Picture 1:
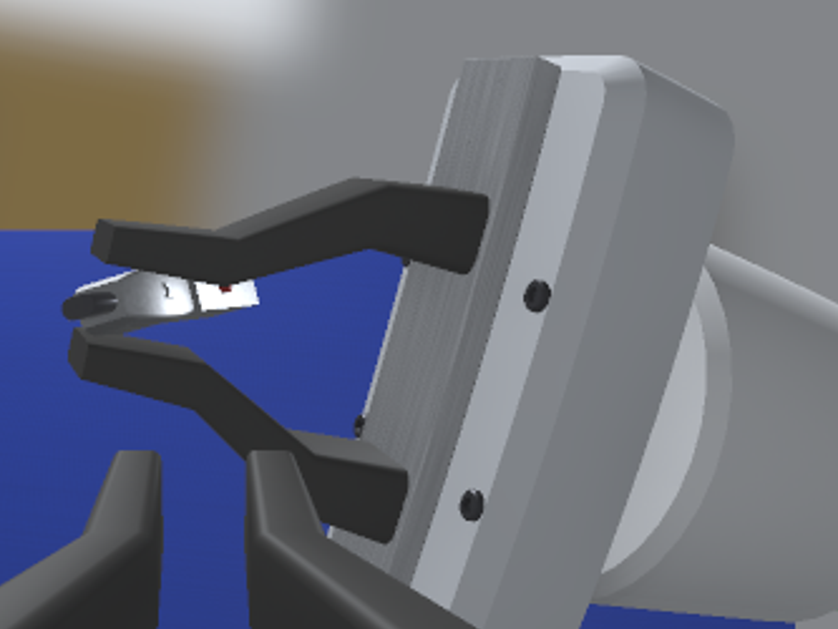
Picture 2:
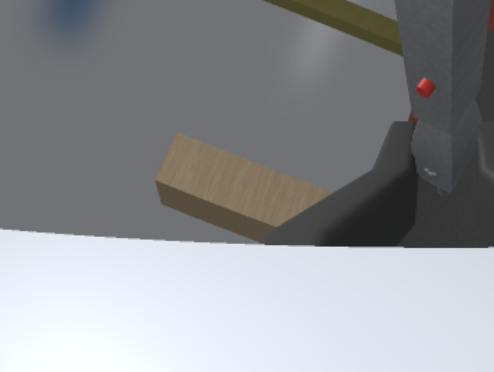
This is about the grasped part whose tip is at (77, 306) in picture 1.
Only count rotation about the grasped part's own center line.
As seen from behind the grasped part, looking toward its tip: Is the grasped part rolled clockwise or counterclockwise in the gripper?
Clockwise
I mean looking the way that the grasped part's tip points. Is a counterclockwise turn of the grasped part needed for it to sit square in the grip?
Yes
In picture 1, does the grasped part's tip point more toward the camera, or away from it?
Toward
